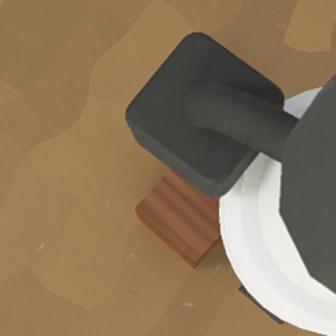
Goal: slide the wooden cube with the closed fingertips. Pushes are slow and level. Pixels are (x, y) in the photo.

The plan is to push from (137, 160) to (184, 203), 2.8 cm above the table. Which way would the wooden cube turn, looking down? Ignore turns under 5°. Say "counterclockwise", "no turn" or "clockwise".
no turn
